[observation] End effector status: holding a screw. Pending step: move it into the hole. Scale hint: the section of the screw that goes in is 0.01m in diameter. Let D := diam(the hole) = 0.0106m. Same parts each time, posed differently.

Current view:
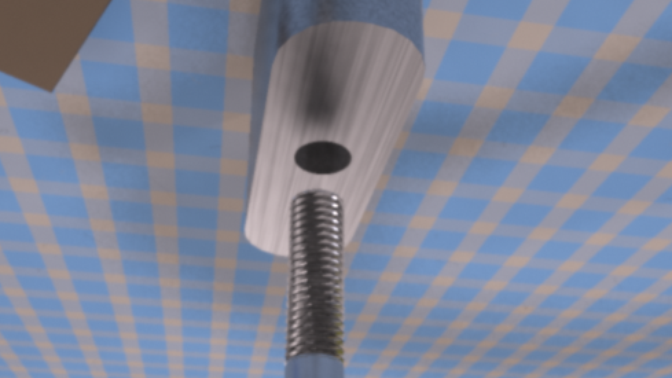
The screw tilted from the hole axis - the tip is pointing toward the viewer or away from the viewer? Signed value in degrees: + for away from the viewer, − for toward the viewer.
4.0
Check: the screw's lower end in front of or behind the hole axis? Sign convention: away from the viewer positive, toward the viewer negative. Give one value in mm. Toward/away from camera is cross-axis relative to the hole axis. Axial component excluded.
1.1

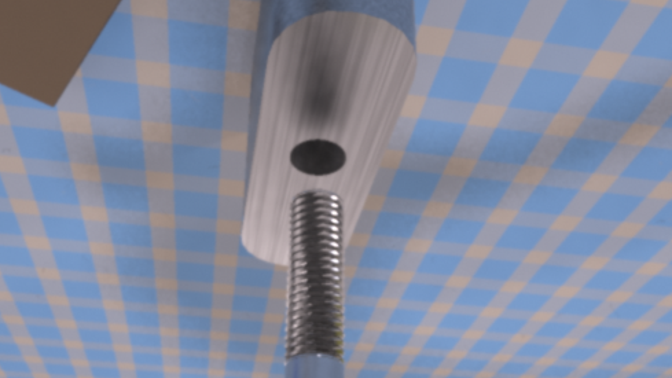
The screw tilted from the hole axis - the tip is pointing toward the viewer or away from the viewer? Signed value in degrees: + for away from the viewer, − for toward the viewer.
0.0
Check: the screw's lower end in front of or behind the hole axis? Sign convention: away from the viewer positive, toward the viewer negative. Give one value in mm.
0.0

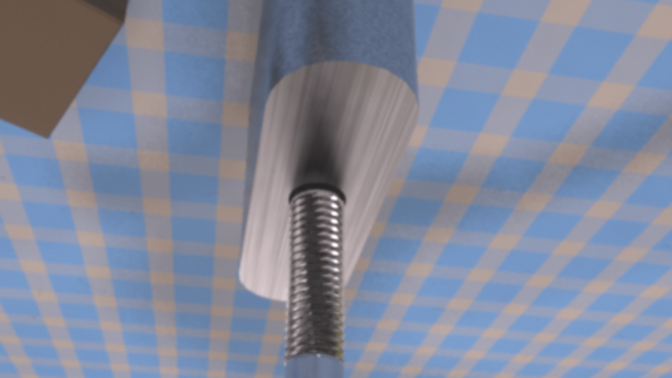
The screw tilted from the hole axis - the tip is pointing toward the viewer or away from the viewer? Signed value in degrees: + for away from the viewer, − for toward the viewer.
0.2
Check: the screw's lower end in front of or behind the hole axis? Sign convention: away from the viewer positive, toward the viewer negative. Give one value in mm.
0.0

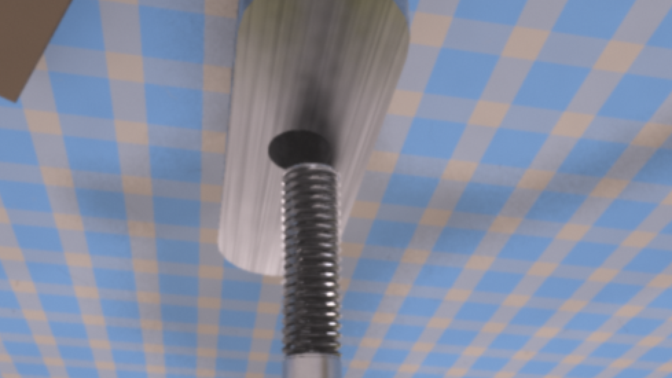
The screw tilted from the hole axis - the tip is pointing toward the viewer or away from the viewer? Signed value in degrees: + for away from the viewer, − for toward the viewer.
-14.2
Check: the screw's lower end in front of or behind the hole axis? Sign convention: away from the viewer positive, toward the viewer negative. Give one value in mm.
3.3

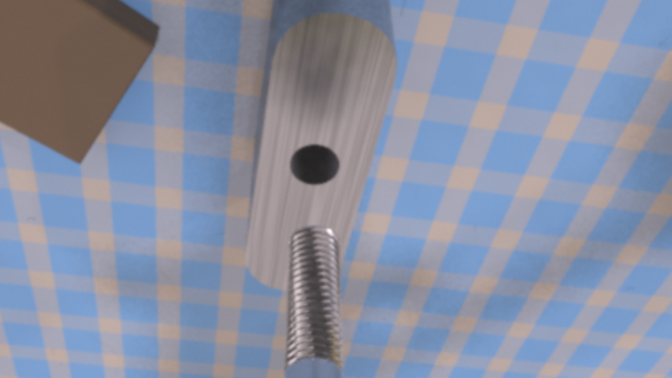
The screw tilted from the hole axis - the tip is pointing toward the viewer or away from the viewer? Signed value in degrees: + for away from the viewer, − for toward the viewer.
0.0
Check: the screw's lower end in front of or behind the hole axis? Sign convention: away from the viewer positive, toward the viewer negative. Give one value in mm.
-0.2

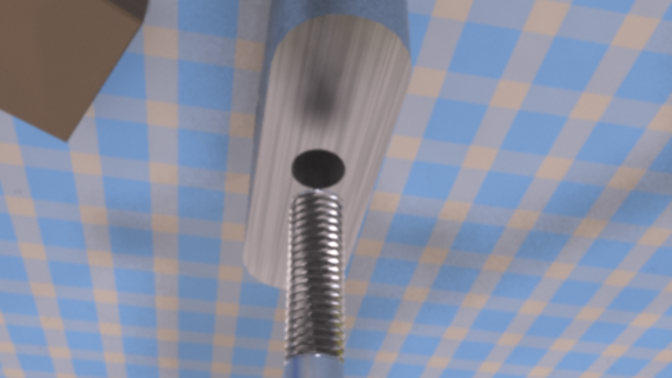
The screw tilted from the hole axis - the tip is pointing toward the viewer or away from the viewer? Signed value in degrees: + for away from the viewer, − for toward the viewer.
-7.6
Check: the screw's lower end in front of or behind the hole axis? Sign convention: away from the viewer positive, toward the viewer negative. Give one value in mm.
-4.1

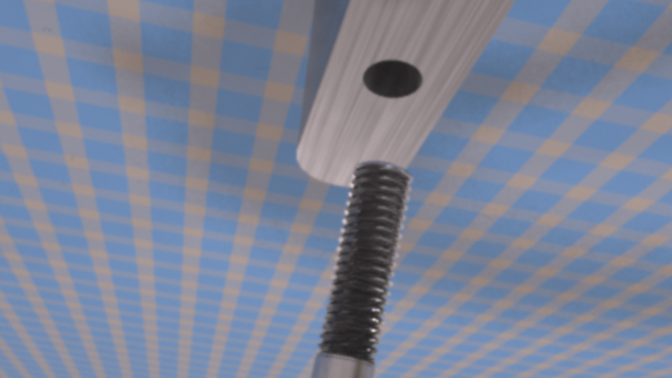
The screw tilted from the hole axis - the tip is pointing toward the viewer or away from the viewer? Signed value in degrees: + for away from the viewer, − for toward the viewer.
-9.2
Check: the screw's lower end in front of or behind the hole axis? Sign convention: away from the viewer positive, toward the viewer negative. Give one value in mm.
-4.4
